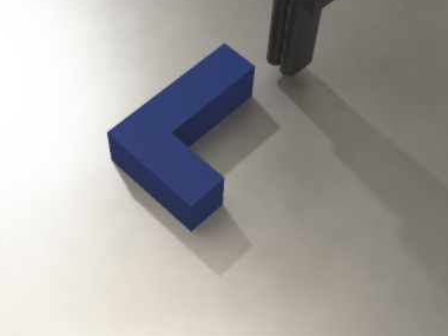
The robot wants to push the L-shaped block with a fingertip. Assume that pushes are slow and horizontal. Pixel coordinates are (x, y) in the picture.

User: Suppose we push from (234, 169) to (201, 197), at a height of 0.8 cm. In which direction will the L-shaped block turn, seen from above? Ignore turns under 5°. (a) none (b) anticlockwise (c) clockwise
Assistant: c
